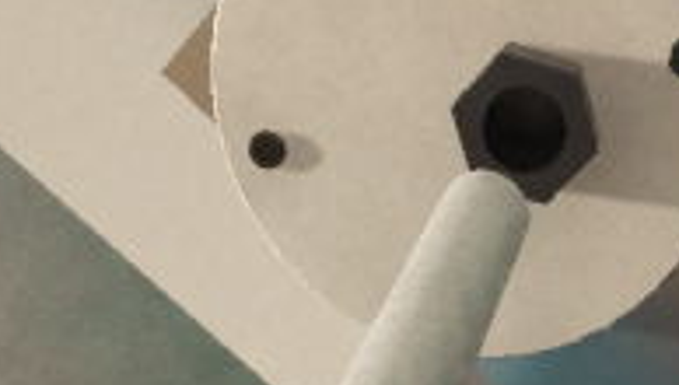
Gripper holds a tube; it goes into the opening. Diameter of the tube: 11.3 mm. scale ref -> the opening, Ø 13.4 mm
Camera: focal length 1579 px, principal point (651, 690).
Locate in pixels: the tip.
(485, 214)
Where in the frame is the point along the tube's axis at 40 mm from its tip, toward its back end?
(423, 347)
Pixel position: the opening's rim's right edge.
(566, 130)
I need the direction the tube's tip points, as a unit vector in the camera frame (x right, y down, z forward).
[0.08, -0.59, 0.80]
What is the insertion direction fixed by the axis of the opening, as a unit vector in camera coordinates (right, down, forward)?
[0.00, -0.48, 0.88]
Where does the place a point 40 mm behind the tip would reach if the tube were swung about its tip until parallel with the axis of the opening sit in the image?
(450, 296)
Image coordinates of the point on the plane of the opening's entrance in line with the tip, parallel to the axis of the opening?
(518, 137)
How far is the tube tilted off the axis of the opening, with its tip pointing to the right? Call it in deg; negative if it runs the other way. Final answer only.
5
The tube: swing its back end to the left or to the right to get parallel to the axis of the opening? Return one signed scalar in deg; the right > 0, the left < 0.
5
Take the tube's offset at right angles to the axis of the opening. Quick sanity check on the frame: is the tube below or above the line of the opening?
Below
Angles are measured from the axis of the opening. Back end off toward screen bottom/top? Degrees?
Toward screen bottom, 8°
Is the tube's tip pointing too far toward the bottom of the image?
No
